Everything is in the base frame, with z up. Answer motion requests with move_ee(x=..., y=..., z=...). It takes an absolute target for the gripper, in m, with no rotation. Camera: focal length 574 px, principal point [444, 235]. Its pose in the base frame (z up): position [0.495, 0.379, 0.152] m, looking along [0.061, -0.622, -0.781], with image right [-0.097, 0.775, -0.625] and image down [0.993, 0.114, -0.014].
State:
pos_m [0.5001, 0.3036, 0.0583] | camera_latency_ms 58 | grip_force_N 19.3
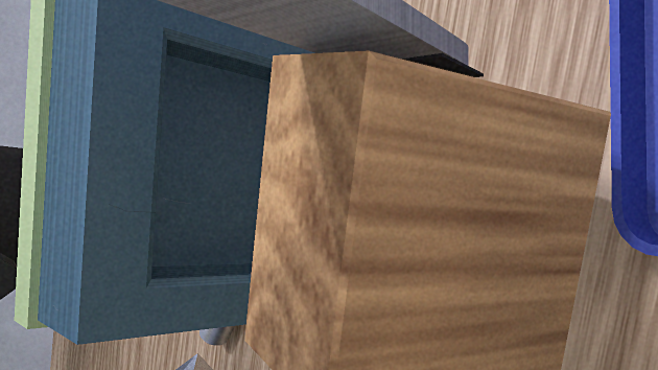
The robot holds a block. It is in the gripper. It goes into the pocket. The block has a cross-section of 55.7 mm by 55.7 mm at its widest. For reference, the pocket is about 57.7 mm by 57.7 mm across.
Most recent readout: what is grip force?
19.3 N

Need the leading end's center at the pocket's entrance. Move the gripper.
move_ee(x=0.4938, y=0.2562, z=0.0558)
